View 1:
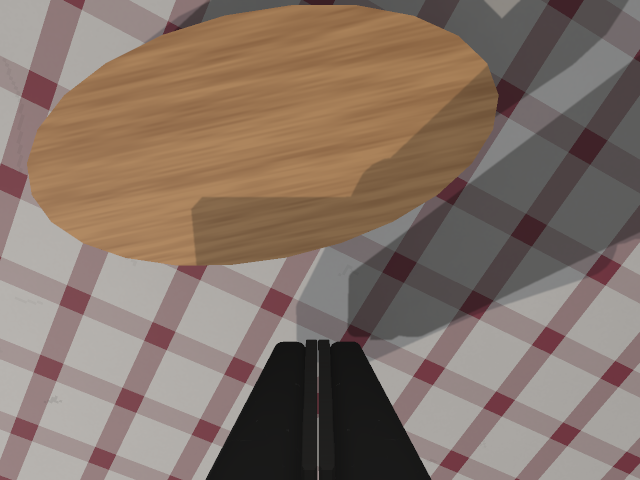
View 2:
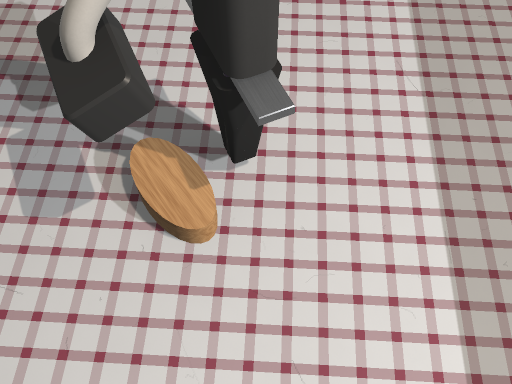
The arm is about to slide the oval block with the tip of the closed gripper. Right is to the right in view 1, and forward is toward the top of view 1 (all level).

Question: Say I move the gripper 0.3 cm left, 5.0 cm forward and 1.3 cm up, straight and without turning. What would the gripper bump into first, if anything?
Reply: The oval block

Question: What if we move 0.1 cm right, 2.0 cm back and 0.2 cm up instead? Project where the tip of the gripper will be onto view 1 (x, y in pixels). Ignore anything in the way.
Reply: (320, 454)
